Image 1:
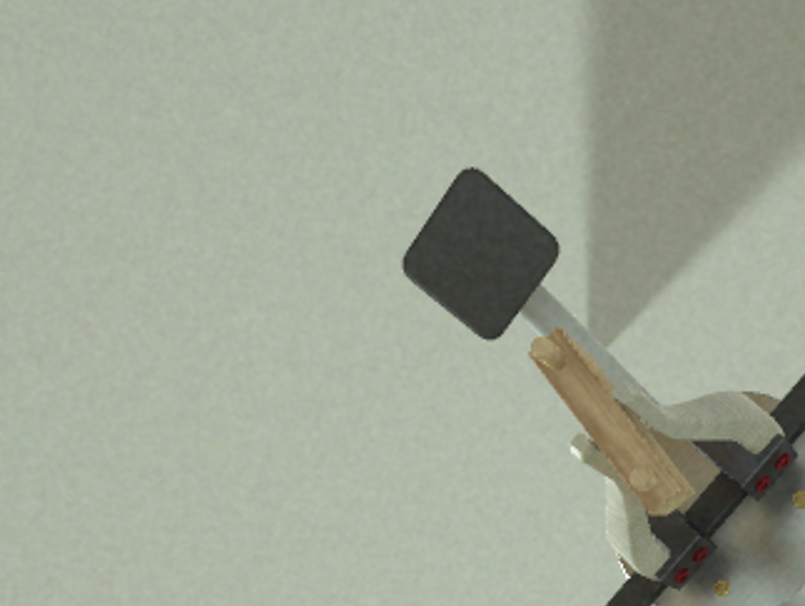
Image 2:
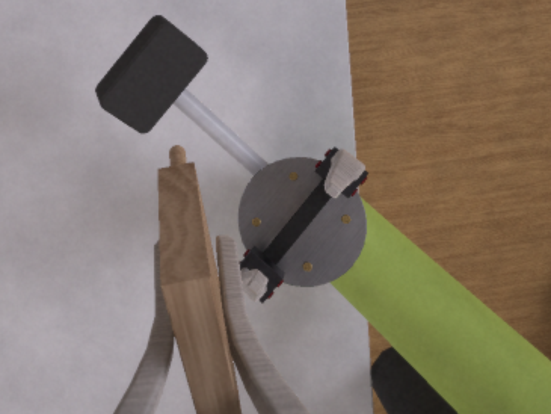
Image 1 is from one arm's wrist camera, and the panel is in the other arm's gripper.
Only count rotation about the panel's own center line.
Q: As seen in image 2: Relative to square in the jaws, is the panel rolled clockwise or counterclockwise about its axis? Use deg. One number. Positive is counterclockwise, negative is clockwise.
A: 11

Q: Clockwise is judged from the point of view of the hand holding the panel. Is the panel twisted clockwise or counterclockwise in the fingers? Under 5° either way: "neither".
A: counterclockwise

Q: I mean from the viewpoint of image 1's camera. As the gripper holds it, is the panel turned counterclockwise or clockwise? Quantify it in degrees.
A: clockwise, 11°

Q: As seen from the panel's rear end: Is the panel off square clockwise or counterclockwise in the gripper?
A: counterclockwise
